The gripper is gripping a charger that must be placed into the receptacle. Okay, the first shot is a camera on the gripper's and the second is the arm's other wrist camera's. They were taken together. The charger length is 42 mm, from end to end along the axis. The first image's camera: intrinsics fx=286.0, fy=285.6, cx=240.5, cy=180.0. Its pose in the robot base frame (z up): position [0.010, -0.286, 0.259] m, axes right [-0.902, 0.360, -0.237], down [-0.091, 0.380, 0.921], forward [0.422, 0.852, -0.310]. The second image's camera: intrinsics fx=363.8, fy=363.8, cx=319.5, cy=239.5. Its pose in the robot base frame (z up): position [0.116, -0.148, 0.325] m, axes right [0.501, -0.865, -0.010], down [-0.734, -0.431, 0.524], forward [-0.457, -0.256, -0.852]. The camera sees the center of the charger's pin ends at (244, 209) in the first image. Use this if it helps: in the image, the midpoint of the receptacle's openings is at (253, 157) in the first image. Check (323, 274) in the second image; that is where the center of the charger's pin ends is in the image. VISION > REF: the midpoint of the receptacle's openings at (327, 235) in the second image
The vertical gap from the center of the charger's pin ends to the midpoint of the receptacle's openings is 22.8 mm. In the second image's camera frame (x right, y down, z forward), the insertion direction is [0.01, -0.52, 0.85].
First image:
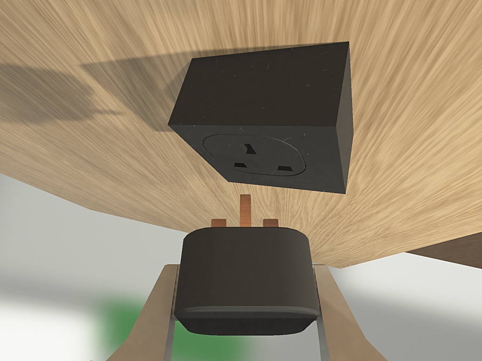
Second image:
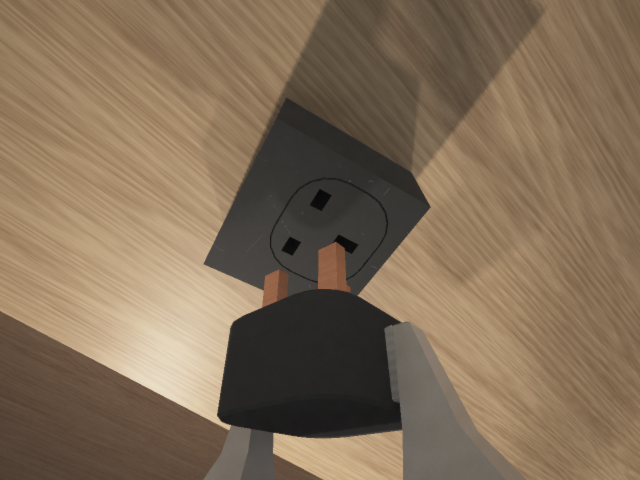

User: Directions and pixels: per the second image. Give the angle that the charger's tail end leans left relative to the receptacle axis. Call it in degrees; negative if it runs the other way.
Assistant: 0
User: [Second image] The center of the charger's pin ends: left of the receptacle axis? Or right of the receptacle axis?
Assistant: left
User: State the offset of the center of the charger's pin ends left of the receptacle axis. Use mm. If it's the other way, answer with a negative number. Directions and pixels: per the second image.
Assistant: 2
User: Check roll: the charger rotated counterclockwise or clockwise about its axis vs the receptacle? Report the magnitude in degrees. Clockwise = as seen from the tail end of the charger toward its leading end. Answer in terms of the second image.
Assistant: clockwise, 20°
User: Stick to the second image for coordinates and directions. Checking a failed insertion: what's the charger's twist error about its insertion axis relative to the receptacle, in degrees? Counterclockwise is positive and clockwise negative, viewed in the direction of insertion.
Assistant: -20°
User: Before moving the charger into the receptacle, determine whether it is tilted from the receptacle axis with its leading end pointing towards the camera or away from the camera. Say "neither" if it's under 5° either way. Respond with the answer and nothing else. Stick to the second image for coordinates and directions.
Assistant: towards
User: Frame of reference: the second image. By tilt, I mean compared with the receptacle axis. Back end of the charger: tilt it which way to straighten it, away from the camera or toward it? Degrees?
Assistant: Toward the camera, 22°
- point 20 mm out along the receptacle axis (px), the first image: (242, 201)
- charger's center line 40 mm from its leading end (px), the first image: (246, 316)
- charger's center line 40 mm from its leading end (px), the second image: (324, 412)
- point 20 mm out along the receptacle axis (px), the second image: (328, 267)
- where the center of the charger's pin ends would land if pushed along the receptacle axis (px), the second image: (323, 236)
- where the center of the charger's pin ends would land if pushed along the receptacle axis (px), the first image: (257, 158)
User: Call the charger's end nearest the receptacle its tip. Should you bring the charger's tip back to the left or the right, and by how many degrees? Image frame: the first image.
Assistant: The right, 12°
